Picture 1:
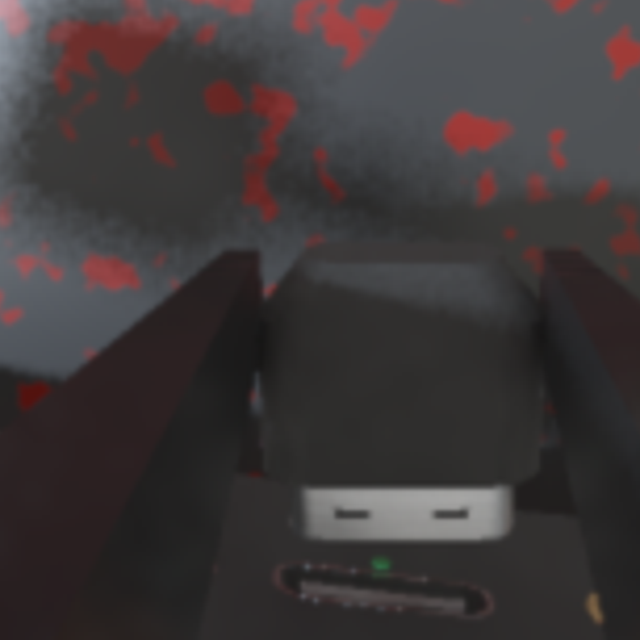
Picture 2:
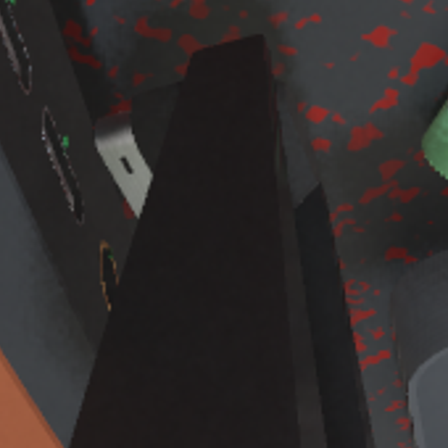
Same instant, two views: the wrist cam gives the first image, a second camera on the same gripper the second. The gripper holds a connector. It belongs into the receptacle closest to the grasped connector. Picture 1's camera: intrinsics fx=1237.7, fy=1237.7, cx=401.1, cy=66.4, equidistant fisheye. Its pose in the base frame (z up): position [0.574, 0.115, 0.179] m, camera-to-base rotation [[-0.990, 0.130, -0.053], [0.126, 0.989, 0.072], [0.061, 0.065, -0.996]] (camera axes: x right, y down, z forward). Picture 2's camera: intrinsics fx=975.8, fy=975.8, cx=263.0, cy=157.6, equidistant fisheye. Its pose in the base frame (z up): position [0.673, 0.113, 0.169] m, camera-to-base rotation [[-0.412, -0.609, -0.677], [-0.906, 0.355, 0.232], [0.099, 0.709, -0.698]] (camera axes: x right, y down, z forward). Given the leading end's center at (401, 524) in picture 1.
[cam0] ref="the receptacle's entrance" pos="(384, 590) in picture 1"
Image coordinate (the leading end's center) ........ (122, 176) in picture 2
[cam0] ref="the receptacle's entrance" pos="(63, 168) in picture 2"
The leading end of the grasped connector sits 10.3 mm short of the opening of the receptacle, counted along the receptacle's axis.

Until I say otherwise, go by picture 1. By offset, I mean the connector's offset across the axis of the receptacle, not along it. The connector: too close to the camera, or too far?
Too close
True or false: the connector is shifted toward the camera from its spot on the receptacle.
True
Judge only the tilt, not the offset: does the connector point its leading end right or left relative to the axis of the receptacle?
Right
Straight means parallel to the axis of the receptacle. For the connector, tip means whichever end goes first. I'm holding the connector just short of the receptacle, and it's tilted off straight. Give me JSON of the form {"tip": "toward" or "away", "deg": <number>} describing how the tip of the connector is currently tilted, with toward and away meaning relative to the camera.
{"tip": "away", "deg": 6.2}
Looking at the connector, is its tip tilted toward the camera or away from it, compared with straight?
away
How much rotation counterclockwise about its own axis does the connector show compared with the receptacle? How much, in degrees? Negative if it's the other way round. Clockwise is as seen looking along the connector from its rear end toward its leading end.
-3.1
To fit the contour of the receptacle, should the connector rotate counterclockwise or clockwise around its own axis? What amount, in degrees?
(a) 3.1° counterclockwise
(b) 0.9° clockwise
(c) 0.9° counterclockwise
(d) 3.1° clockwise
a
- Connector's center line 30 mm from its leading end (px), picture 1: (401, 257)
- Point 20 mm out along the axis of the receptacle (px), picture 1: (414, 427)
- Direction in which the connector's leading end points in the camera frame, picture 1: [0.00, 0.99, 0.15]
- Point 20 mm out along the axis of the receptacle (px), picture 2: (180, 148)
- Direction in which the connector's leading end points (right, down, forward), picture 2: [-0.95, 0.22, 0.21]
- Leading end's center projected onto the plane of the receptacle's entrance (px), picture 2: (62, 186)
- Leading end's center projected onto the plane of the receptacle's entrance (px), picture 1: (385, 607)
